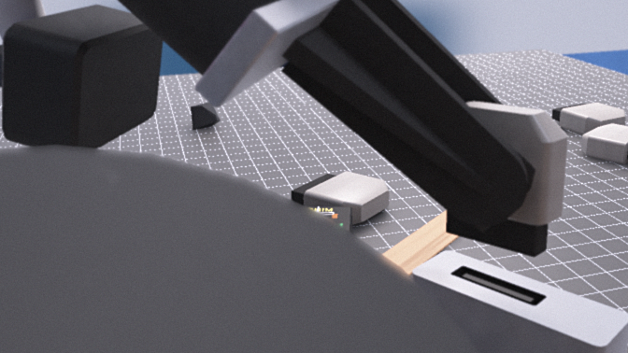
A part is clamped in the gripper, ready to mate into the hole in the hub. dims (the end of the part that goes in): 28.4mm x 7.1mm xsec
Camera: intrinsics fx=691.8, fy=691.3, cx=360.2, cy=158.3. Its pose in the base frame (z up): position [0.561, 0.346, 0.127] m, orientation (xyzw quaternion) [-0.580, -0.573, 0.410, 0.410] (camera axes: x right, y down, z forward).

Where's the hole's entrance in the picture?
[497, 284]
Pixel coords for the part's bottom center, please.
[494, 241]
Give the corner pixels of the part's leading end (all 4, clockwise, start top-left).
[444, 232], [458, 226], [547, 250], [534, 258]
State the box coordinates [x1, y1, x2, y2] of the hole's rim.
[449, 265, 548, 306]
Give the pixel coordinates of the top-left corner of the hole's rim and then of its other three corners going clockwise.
[449, 273], [462, 265], [548, 296], [535, 306]
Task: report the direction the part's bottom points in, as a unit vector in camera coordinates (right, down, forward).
[0.00, 0.97, 0.25]
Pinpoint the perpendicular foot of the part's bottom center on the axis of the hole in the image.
[500, 231]
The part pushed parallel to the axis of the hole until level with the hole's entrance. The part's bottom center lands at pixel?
[490, 295]
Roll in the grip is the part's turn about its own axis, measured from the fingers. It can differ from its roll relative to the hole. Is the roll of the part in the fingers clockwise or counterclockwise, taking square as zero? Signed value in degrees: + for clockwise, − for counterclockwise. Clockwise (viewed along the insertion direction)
30
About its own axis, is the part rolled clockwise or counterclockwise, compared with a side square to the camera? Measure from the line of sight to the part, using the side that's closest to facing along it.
Clockwise
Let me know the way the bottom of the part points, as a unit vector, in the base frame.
[0.09, -0.01, -1.00]
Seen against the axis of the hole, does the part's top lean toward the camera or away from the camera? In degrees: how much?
5 degrees away
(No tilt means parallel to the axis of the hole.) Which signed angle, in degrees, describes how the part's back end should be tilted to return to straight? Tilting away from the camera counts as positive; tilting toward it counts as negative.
-5°
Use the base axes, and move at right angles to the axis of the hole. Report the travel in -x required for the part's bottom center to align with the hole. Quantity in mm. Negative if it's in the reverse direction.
6.2
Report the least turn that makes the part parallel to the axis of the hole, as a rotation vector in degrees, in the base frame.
[0, 5, 0]
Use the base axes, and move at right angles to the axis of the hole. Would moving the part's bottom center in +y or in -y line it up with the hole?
+y
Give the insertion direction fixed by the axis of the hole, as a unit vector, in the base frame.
[0.00, 0.00, -1.00]
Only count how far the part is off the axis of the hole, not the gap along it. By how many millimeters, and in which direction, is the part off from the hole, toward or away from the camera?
6.7 mm toward the camera
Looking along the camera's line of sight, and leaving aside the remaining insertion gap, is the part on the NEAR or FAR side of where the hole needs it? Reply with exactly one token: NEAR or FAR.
NEAR
